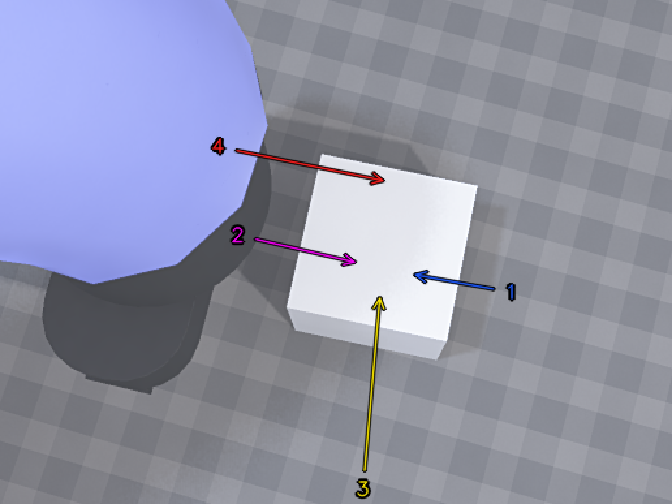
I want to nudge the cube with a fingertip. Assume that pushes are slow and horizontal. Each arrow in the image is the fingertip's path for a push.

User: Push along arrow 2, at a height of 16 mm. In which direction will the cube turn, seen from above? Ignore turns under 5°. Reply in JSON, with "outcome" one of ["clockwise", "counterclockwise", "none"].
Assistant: {"outcome": "none"}
